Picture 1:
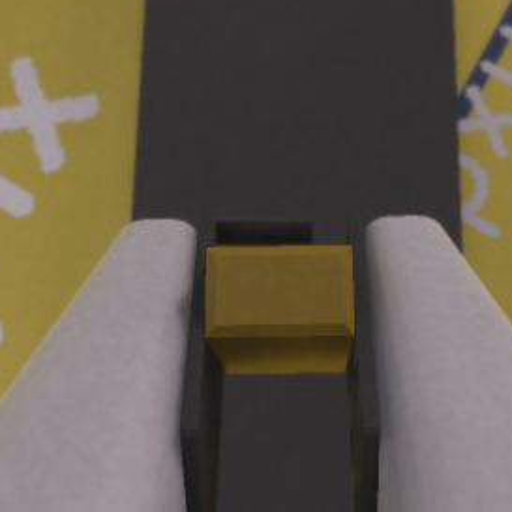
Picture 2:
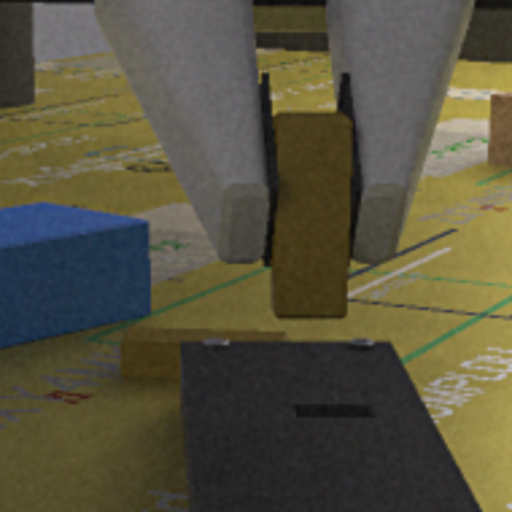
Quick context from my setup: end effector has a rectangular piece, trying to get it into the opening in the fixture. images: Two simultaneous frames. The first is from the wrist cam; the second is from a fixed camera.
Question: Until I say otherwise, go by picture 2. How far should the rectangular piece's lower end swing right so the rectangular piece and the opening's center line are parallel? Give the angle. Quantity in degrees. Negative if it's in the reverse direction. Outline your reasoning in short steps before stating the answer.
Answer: Lower end at (308, 315)
20 mm back along its center line: (311, 176)
If it were straight, that would be at (311, 176)
The difference has a component of 0.0 px right
At about 7.1 px/mm, that's 0.0 / 7.1 = 0.0 mm
Its rear end leans asin(0.0 / 20) = 0° that way
=> 0

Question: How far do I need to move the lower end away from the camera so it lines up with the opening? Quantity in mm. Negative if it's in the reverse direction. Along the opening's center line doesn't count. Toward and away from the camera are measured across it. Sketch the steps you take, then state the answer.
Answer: Lower end at (308, 315), opening at (334, 411)
Gap along the axis ≈ 11.5 mm
Pushed straight in, it lands at (306, 393)
Its miss has a component of 17.2 px away from the camera
Scale that way ≈ 1.82 px/mm
Offset = 17.2 / 1.82 = 9.5 mm
=> -9.5

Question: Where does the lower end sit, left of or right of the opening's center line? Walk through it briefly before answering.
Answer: Lower end at (308, 315), opening at (334, 411)
Gap along the axis ≈ 11.5 mm
Pushed straight in, it lands at (306, 393)
Its miss has a component of 27.8 px left
Scale that way ≈ 6.95 px/mm
Offset = 27.8 / 6.95 = 4.0 mm
=> Left
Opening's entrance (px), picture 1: (259, 252)
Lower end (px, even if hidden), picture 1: (285, 337)
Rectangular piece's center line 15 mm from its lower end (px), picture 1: (282, 315)
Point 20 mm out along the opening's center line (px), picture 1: (251, 211)
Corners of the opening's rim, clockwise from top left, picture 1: (207, 219), (312, 220), (312, 287), (205, 285)
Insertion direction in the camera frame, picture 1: [0.03, 0.37, 0.93]
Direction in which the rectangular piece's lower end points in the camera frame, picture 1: [0.03, 0.37, 0.93]
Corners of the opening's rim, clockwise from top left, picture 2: (293, 404), (369, 404), (375, 417), (297, 417)
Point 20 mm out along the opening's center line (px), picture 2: (337, 271)
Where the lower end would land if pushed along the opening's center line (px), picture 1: (287, 351)
